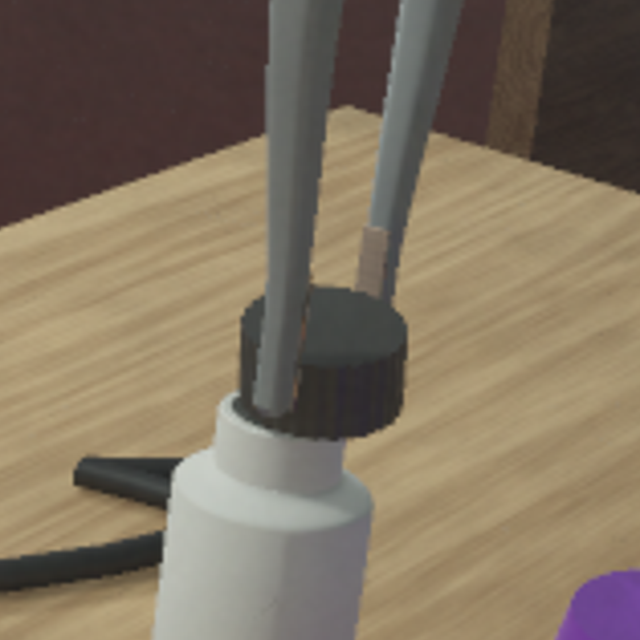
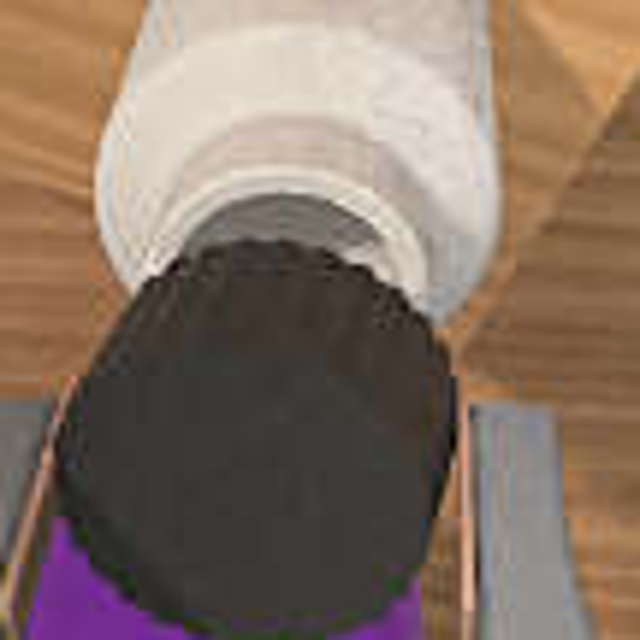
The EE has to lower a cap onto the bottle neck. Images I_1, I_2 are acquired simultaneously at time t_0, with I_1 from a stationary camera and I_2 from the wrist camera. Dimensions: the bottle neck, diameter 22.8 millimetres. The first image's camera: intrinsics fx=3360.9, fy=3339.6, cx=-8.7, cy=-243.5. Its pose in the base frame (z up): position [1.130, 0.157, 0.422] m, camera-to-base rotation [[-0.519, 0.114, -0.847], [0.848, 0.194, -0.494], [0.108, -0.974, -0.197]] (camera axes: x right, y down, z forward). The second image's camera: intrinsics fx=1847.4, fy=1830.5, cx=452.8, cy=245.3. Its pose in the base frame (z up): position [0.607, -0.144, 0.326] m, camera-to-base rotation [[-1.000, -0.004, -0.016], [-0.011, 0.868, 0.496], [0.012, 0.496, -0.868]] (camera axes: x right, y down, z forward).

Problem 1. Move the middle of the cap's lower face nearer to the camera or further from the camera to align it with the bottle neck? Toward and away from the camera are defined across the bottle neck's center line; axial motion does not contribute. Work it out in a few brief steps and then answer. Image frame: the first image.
The first image: leading end at (320, 397), bottle neck at (283, 412)
The second image: leading end at (284, 393), bottle neck at (287, 293)
Let g be the gap along the axis, d the offset away from the first image's camera, and s the offset to the right in the first image
s ≈ 5.9 mm
In the first image it looks 3.5 mm out along the axis: 0.93 g + 0.37 d = 3.5
In the second image it looks 0.8 mm across the axis (right is positive): 0.85 d + 0.52 s = 0.8
Solving: g = 4.8 mm, d = -2.7 mm
So: further
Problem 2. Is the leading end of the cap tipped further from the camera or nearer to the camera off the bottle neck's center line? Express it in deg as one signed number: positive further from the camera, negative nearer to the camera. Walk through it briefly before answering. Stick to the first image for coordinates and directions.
Leading end at (320, 397)
10 mm back along its center line: (323, 347)
If it were straight, that would be at (327, 343)
The difference has a component of 3.2 px nearer to the camera
At about 2.04 px/mm, that's 3.2 / 2.04 = 1.6 mm
Its rear end leans asin(1.6 / 10) = 9° that way, so its leading end points further from the camera
So: +9
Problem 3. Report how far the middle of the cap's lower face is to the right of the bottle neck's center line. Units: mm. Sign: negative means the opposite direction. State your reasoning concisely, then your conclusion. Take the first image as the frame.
Leading end at (320, 397), bottle neck at (283, 412)
Gap along the axis ≈ 4.8 mm
Pushed straight on, it lands at (316, 423)
Its miss has a component of 33.9 px to the right
Scale that way ≈ 5.77 px/mm
Offset = 33.9 / 5.77 = 5.9 mm
So: +5.9
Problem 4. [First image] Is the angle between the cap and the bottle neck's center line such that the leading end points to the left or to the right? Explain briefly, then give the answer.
Leading end at (320, 397)
10 mm back along its center line: (323, 347)
If it were straight, that would be at (327, 343)
The difference has a component of 3.7 px to the left
At about 5.82 px/mm, that's 3.7 / 5.82 = 0.6 mm
Its rear end leans asin(0.6 / 10) = 3° that way, so its leading end points to the right
So: right
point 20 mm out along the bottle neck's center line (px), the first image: (298, 305)
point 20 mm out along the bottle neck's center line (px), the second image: (268, 438)
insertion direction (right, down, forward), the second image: [-0.01, -0.50, 0.87]
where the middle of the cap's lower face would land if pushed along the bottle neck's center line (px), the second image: (288, 360)
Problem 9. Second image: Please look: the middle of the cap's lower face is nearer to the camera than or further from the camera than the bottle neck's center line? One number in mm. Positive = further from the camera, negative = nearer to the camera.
+6.4
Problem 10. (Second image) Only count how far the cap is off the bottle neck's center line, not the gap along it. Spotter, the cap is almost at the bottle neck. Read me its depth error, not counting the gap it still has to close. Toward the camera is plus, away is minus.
-6.4 mm
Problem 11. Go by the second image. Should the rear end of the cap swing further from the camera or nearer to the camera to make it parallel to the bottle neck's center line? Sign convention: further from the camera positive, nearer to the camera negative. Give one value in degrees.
-2
